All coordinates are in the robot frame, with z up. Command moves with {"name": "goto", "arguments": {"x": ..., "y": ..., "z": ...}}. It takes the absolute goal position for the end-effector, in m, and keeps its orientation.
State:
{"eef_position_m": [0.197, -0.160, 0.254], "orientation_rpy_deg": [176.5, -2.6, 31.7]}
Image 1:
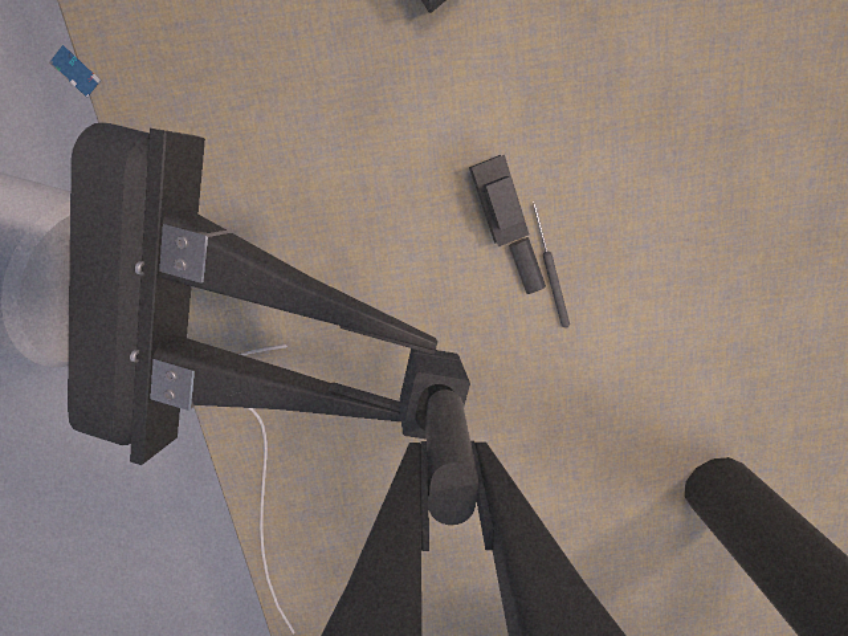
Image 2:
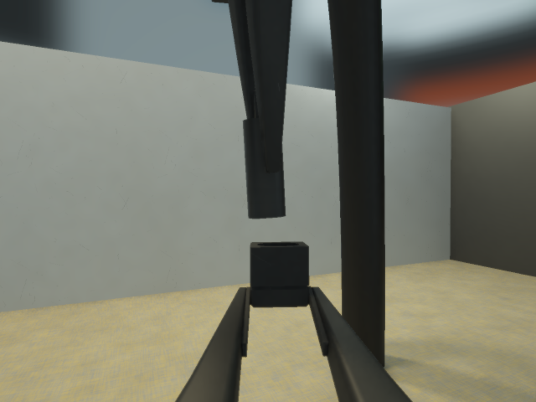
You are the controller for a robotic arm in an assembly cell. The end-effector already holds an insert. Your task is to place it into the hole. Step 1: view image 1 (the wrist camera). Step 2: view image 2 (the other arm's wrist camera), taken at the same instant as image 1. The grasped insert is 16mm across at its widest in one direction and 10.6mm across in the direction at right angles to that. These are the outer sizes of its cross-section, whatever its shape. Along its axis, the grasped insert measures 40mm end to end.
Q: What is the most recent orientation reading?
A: [176.5, -2.6, 31.7]
